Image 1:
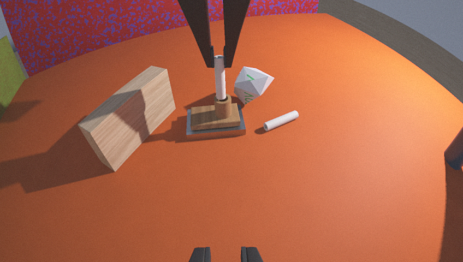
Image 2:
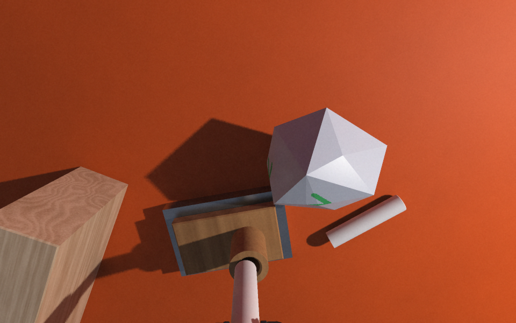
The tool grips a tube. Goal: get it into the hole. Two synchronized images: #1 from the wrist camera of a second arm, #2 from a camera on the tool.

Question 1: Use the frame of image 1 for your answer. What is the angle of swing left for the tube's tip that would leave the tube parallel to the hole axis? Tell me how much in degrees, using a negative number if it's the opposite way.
0
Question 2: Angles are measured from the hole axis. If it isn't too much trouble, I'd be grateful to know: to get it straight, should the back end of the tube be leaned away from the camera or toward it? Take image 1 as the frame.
Toward
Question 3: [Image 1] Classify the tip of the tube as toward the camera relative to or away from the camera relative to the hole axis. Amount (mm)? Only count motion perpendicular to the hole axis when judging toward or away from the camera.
Away, 0.3 mm
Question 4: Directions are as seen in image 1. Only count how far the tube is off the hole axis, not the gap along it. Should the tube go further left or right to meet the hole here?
right
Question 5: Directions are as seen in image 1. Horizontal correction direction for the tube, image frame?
right
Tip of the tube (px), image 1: (221, 97)
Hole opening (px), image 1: (222, 98)
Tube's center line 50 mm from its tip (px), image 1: (219, 59)
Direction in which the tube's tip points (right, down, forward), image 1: [0.01, 0.76, 0.65]
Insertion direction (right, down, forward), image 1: [0.01, 0.70, 0.72]
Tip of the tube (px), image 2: (245, 270)
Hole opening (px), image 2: (248, 268)
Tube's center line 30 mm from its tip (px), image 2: (245, 310)
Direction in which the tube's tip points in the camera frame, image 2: [-0.04, -0.20, 0.98]
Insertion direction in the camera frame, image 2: [-0.04, -0.28, 0.96]
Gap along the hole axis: 1.7 mm
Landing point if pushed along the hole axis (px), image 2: (245, 268)
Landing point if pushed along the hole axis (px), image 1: (221, 98)
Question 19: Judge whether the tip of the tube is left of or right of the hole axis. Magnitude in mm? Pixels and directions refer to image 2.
Left, 1.8 mm
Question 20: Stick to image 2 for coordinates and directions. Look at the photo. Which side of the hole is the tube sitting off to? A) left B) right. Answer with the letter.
A
